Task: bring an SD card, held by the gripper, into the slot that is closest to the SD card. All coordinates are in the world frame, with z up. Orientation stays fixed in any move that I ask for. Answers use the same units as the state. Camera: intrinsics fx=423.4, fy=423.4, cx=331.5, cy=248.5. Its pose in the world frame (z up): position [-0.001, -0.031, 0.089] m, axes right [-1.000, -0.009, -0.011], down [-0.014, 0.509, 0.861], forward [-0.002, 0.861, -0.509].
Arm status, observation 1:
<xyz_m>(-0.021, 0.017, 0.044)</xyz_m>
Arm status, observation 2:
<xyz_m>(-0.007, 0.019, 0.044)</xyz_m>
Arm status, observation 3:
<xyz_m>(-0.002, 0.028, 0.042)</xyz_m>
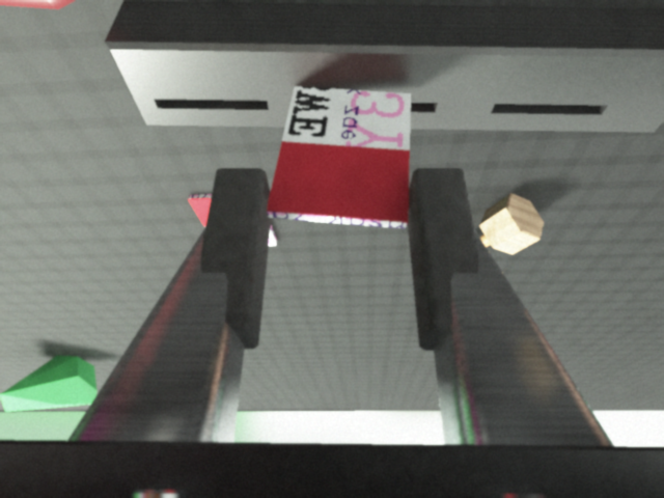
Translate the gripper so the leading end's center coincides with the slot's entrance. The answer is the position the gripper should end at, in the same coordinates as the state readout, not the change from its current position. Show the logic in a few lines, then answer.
Now at (-0.002, 0.028, 0.042)
Move by (-0.006, 0.005, -0.001)
x: -0.002 - 0.006 = -0.008
y: 0.028 + 0.005 = 0.033
z: 0.042 - 0.001 = 0.041
Final answer: (-0.008, 0.033, 0.041)
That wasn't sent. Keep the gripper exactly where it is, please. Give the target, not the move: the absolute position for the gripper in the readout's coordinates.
(-0.002, 0.028, 0.042)
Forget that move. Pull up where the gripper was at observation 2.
(-0.007, 0.019, 0.044)
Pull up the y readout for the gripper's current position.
0.028 m
